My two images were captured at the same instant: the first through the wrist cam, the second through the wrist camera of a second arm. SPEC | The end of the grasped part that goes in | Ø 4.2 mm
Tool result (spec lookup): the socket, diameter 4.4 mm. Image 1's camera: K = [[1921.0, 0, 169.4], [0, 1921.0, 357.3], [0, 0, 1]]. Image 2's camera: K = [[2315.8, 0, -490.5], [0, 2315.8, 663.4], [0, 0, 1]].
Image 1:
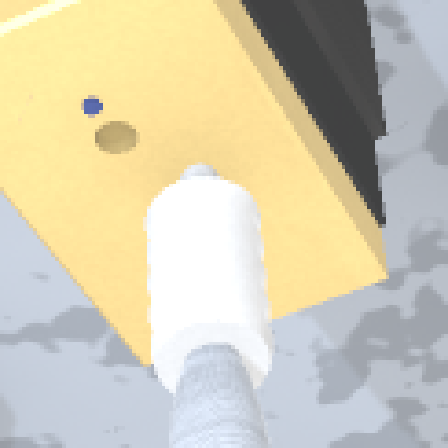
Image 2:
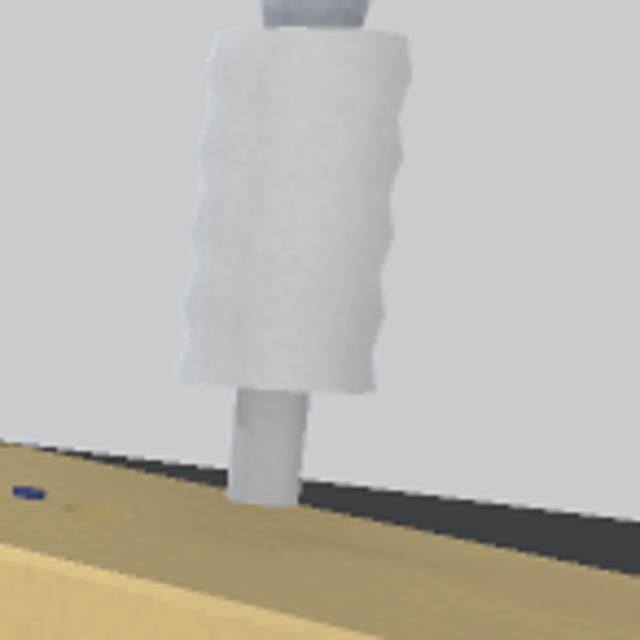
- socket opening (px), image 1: (116, 137)
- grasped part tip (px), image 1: (199, 179)
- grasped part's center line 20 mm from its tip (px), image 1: (209, 309)
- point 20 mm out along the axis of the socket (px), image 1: (118, 280)
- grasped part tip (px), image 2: (261, 502)
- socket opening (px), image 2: (97, 511)
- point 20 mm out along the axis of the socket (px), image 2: (143, 182)
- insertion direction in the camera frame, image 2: [-0.07, 0.96, 0.27]
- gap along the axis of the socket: 1.7 mm
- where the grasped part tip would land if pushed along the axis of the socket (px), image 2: (257, 528)
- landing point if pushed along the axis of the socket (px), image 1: (199, 168)
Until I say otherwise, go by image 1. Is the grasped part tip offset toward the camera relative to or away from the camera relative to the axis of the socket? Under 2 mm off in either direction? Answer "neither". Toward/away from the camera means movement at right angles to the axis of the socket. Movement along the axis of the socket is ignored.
away
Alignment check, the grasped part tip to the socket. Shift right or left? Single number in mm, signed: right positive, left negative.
-8.4
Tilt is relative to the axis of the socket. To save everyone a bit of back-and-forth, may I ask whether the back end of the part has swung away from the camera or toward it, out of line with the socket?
Toward
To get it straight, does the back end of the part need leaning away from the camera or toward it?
Away from the camera
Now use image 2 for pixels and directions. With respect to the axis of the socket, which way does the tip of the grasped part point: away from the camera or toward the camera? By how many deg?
5 degrees toward
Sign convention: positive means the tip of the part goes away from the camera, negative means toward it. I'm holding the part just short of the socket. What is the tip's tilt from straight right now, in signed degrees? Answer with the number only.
-5
